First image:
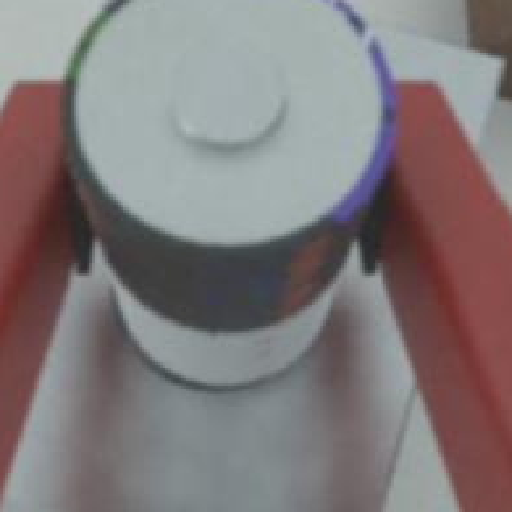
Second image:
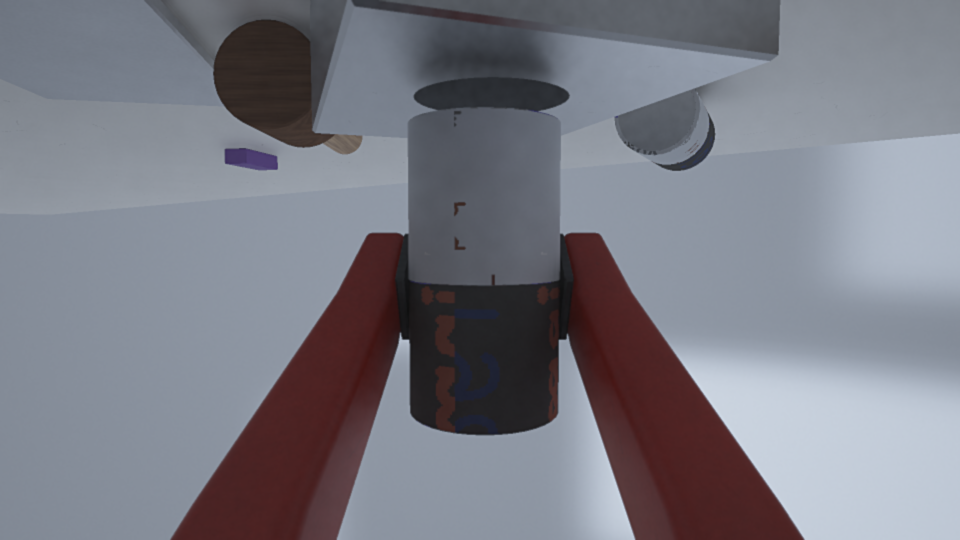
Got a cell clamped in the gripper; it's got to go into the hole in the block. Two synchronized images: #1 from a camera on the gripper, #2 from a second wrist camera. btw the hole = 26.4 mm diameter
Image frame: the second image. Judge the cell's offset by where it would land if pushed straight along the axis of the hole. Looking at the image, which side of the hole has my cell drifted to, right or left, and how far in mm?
Left, 1 mm

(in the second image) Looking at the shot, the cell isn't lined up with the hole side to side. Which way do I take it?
Right
